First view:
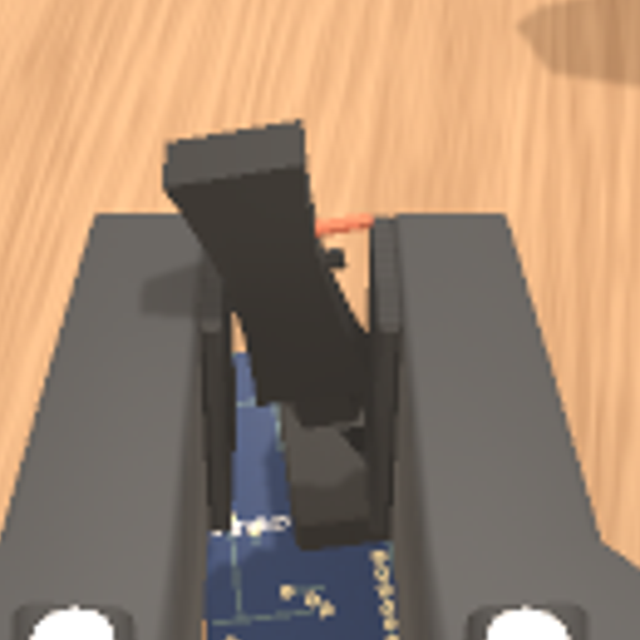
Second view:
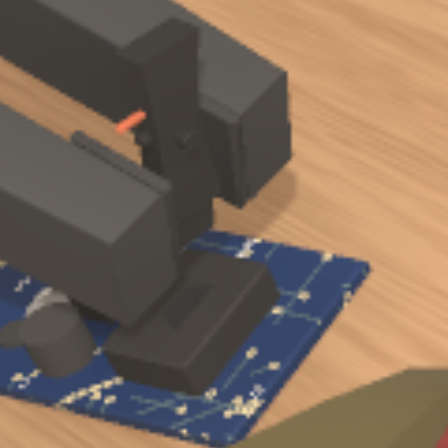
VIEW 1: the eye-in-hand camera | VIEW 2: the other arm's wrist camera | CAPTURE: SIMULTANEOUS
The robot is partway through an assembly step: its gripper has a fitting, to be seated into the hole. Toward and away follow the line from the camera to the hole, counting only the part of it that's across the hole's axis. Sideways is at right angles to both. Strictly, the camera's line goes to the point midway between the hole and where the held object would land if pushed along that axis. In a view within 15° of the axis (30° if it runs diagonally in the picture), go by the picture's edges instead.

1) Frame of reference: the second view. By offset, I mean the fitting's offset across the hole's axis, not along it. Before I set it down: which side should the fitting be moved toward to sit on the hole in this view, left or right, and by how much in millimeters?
Left, 4.1 millimeters
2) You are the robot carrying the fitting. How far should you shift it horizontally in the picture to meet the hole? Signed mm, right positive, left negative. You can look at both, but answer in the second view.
-4.1 mm
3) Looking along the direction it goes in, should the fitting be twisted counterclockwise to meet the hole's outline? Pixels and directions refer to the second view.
Yes.
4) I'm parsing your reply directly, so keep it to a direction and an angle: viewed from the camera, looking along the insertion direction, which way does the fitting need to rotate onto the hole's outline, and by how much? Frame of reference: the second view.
counterclockwise 5.6°
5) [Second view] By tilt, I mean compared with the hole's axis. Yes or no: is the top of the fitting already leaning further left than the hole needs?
no
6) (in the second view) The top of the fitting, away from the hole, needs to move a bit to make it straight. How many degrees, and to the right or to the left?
12.7° to the left
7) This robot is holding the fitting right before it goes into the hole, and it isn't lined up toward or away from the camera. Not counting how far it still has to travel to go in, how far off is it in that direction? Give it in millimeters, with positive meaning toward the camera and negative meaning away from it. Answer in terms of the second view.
-3.6 mm
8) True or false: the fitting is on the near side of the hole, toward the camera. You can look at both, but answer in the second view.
False
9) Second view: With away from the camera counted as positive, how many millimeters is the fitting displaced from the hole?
3.6 mm
